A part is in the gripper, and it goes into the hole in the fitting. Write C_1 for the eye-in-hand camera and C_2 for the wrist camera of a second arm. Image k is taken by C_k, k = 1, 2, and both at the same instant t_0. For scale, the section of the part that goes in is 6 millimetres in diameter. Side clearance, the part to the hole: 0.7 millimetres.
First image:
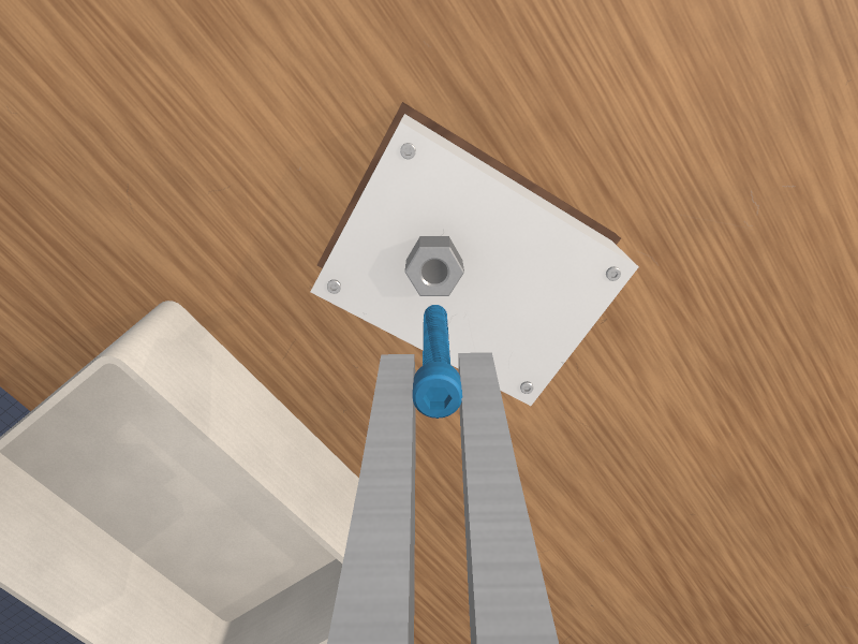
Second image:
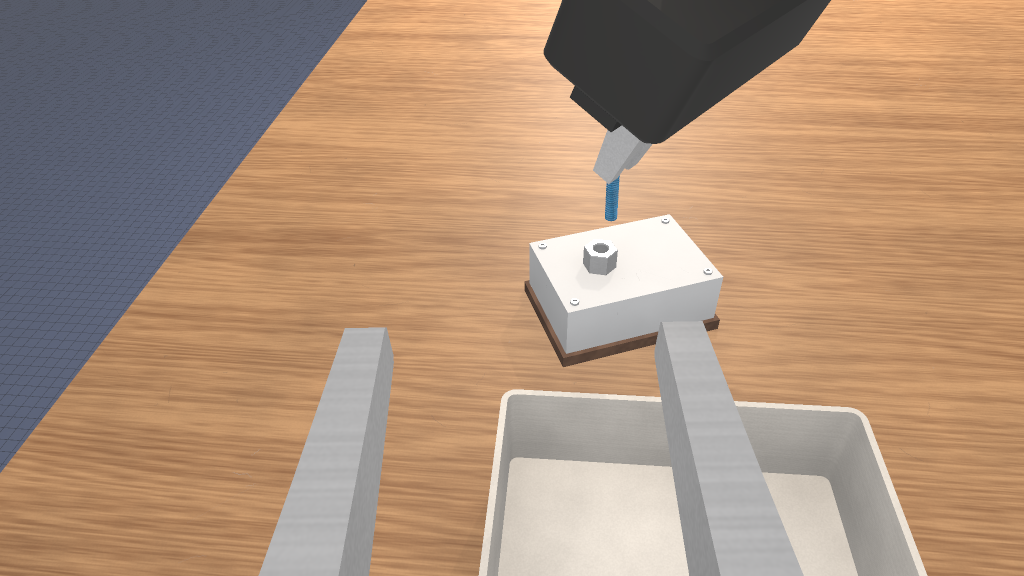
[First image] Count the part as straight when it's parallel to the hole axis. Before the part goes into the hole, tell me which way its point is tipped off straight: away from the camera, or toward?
Away

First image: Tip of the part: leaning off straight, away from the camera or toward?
Away

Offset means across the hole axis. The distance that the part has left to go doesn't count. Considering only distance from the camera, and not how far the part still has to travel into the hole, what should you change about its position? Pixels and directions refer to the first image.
Move it closer to the camera

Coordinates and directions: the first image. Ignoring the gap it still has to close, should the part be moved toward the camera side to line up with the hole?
Yes

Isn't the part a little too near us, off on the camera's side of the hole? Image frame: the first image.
No
